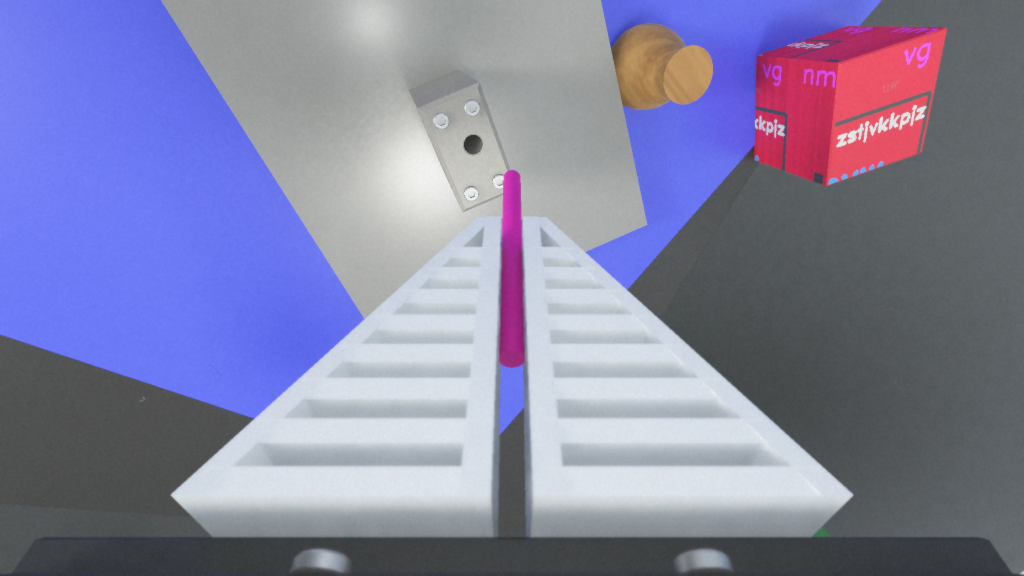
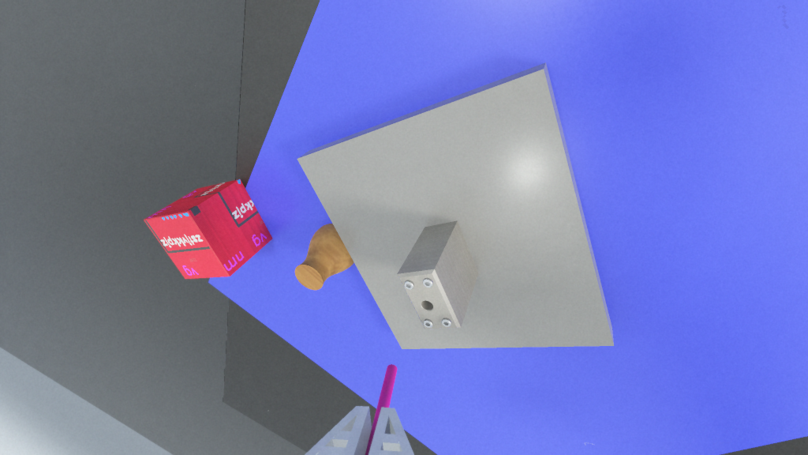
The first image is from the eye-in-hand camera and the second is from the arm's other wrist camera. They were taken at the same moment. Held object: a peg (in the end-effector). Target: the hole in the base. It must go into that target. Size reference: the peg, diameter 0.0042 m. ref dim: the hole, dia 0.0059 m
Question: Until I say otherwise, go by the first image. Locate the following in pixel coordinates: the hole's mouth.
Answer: (473, 144)
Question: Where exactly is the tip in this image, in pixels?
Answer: (511, 177)
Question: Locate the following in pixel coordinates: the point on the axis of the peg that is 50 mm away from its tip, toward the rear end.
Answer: (511, 328)
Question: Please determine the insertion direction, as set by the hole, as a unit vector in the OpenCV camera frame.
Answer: [-0.24, -0.47, 0.85]
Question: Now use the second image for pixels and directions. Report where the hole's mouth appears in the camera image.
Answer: (427, 305)
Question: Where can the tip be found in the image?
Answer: (392, 368)
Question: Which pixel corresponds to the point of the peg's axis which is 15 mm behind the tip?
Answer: (385, 396)
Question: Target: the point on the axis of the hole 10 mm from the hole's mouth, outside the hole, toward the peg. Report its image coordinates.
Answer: (420, 321)
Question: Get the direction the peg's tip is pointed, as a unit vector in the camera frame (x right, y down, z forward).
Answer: [0.13, -0.34, 0.93]
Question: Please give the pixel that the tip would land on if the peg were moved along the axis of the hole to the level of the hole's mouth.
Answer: (421, 305)
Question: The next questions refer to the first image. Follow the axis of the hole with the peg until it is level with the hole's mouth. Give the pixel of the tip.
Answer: (482, 144)
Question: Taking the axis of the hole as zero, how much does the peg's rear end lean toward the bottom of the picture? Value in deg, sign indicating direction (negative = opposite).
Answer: 12.7
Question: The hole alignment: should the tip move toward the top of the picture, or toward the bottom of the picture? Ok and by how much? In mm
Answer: 0 mm
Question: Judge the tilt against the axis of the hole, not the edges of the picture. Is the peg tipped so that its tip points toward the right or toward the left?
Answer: Its tip points toward the right.
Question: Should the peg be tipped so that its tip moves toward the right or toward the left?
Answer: Its tip should move toward the left.
